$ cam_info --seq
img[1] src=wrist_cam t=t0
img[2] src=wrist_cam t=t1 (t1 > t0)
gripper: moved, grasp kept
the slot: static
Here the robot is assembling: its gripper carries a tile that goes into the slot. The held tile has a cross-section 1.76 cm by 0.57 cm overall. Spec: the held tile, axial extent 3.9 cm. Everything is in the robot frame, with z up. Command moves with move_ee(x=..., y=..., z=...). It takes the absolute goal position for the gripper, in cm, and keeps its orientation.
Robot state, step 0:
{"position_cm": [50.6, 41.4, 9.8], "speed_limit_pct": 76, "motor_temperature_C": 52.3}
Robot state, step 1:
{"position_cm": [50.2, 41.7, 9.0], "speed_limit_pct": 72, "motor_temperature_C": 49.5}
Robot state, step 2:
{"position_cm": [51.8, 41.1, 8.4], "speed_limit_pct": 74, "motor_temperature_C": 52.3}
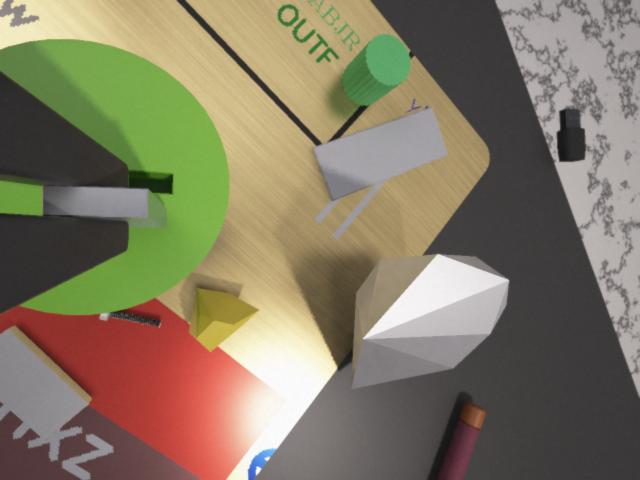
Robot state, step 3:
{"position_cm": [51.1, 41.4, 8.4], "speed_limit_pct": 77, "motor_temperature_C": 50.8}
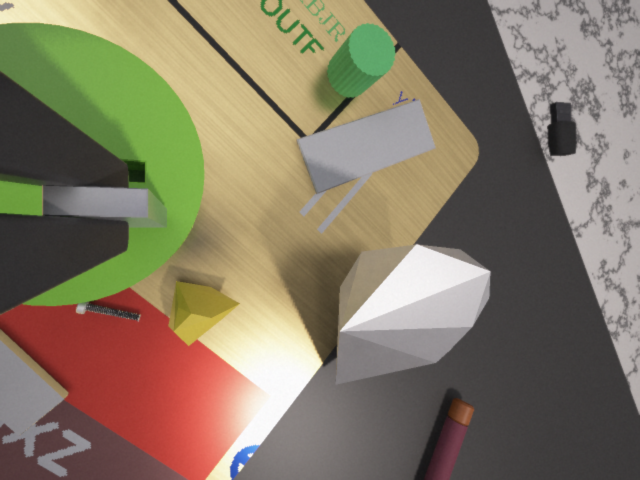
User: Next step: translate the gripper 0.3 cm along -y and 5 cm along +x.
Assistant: move_ee(x=56.1, y=41.1, z=8.4)

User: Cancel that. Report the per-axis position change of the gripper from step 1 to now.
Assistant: [0.9, -0.3, -0.6]
